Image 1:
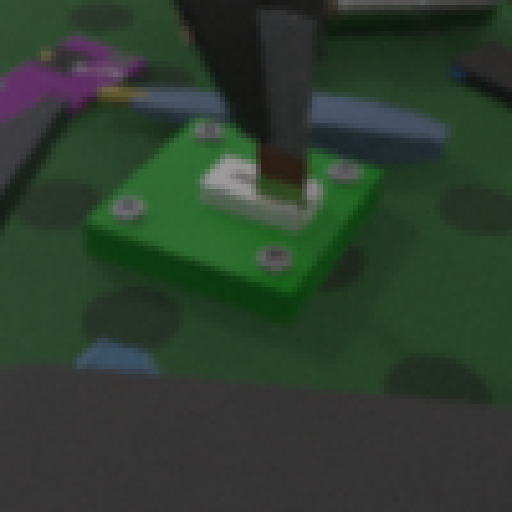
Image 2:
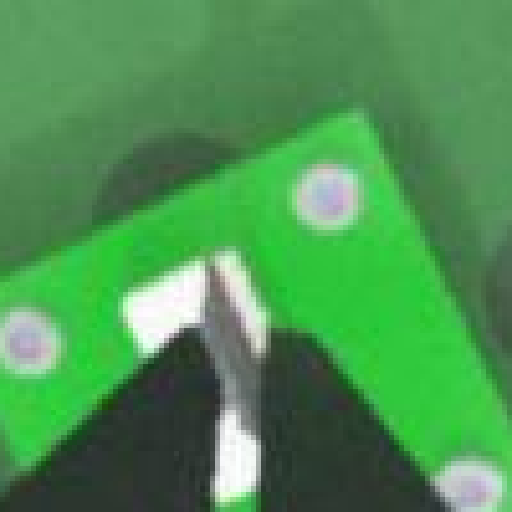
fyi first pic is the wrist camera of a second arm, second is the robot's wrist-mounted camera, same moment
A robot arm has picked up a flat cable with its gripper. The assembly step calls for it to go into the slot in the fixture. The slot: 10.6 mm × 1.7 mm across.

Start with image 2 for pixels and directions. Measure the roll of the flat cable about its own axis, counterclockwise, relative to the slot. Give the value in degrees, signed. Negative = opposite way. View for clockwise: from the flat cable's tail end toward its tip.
-1

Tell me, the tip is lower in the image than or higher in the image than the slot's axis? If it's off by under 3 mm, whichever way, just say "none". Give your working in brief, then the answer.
Tip at x=233, y=306, slot at x=224, y=378
Gap along the axis ≈ 0.1 mm
Pushed straight in, it lands at x=233, y=306
Its miss has a component of 72.8 px up in the image
Scale that way ≈ 11.65 px/mm
Offset = 72.8 / 11.65 = 6.2 mm
Answer: Higher

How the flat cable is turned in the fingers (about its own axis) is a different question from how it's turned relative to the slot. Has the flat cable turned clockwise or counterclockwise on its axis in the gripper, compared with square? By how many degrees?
29 degrees counterclockwise
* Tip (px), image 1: x=280, y=200
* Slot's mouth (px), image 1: x=261, y=182
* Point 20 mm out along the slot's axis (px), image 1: x=265, y=82
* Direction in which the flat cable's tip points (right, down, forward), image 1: [-0.02, 0.83, 0.56]
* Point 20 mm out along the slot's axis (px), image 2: x=218, y=426
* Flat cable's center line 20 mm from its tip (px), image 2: x=231, y=347
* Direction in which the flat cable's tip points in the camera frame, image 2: [0.11, -0.20, 0.97]
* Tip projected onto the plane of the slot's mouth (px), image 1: x=280, y=201
